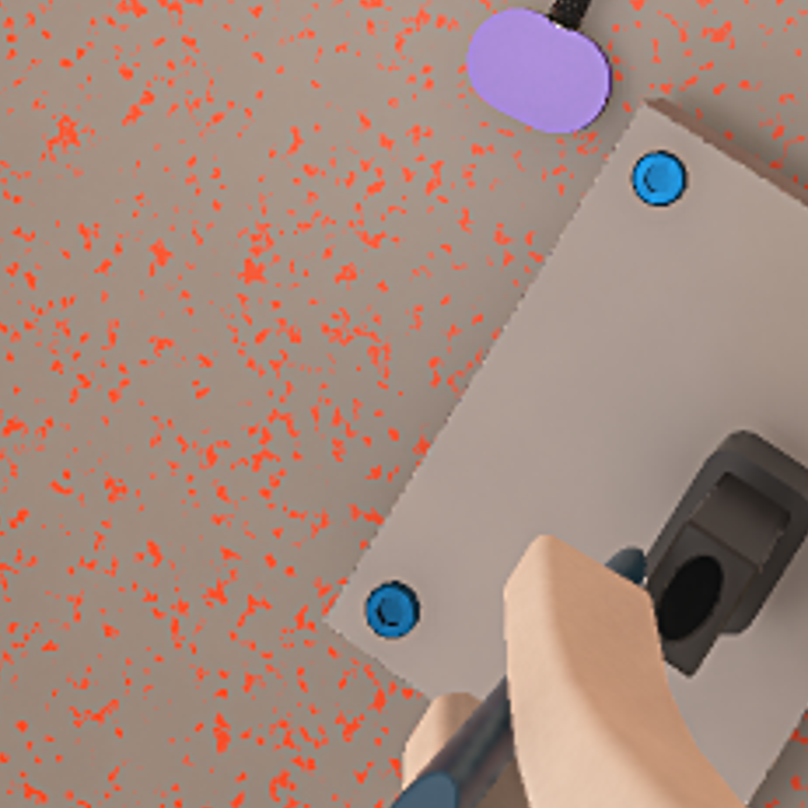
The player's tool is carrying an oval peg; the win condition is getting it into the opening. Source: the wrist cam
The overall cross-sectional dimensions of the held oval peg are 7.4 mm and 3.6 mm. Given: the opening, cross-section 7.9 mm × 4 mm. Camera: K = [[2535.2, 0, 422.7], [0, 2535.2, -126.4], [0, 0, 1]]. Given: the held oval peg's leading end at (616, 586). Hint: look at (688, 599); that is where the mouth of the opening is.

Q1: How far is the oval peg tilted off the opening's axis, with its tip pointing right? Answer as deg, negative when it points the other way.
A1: -1
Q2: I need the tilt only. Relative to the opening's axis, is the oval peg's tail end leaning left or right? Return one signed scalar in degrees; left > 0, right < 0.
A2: -1
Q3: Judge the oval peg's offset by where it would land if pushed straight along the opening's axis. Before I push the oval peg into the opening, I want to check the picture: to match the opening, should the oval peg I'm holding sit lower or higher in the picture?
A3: lower
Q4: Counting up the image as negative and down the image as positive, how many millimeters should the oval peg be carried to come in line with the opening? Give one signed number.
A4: +2 mm
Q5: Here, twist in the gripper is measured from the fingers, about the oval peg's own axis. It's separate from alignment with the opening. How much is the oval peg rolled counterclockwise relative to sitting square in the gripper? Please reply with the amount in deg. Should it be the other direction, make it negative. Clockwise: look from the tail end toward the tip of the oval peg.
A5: 0
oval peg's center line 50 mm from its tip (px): (489, 739)
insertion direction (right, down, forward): [0.25, 0.07, 0.97]
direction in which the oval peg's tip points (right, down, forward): [0.23, 0.08, 0.97]
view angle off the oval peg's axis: 14 degrees
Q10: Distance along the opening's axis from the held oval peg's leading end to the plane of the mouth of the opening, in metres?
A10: Can't tell exactly from nearly end-on: roughly 0.000 to 0.015 m. A side view would settle it.
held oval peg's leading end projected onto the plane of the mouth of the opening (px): (625, 576)
